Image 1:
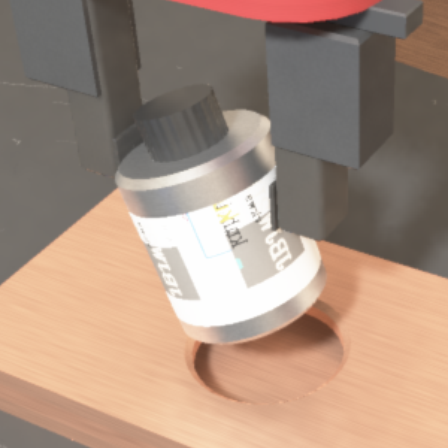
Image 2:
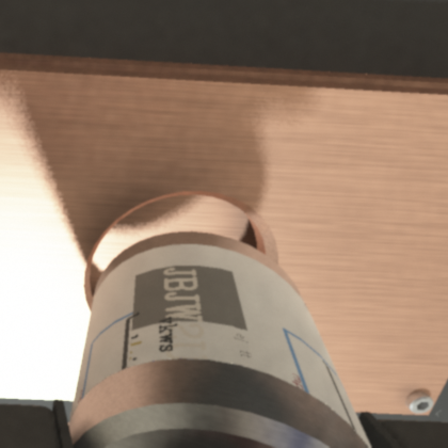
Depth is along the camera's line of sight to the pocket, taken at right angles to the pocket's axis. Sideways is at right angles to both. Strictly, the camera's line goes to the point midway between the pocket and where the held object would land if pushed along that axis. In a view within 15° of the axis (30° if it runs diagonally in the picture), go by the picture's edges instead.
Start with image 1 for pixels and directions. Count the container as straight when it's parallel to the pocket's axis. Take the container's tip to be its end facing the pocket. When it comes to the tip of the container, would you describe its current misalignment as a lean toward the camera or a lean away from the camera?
Toward
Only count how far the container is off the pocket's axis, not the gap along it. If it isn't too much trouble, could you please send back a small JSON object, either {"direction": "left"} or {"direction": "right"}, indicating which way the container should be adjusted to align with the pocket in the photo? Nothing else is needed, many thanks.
{"direction": "right"}
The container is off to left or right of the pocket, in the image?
Left
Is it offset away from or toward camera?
Away
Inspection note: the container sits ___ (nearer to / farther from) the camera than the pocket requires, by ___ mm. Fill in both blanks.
Farther from, 2.0 mm
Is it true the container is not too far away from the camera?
No
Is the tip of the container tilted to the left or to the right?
The tip is tilted to the right.
